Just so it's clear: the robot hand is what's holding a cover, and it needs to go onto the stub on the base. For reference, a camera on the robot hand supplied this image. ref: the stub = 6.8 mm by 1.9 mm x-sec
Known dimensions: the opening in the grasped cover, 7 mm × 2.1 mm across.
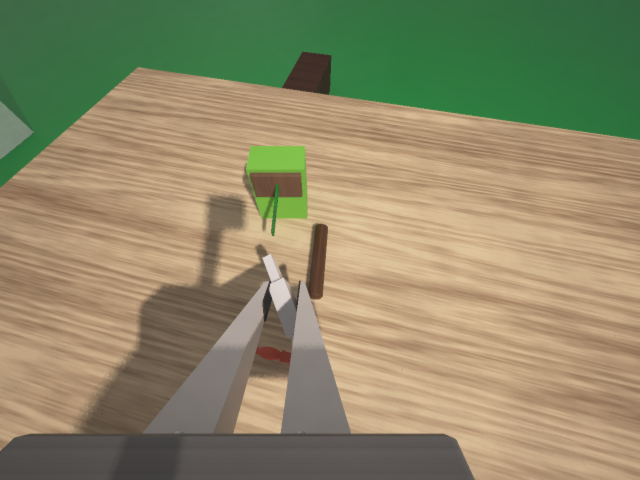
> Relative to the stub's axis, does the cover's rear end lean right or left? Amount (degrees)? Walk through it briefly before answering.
Leading end at [269, 258]
50 mm back along its center line: [294, 324]
If it were straight, that would be at [261, 330]
The difference has a component of 32.0 px right
At about 1.61 px/mm, that's 32.0 / 1.61 = 19.9 mm
Its rear end leans asin(19.9 / 50) = 23° that way, so its leading end points left
So: 23° right
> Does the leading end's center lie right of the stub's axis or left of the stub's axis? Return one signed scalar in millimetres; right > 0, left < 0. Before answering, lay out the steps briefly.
Leading end at [269, 258], stub at [272, 233]
Gap along the axis ≈ 20.0 mm
Pushed straight on, it lands at [271, 234]
Its miss has a component of 1.1 px left
Scale that way ≈ 1.35 px/mm
Offset = 1.1 / 1.35 = 0.8 mm
So: -0.8
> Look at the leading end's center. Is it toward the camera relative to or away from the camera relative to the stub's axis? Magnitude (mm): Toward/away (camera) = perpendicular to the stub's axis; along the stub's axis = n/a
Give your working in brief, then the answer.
Leading end at [269, 258], stub at [272, 233]
Gap along the axis ≈ 20.0 mm
Pushed straight on, it lands at [271, 234]
Its miss has a component of 0.9 px away from the camera
Scale that way ≈ 0.69 px/mm
Offset = 0.9 / 0.69 = 1.3 mm
So: 1.3 mm away
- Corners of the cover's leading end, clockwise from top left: [262, 257], [270, 253], [275, 259], [267, 263]
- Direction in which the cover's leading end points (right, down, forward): [-0.40, -0.80, 0.45]
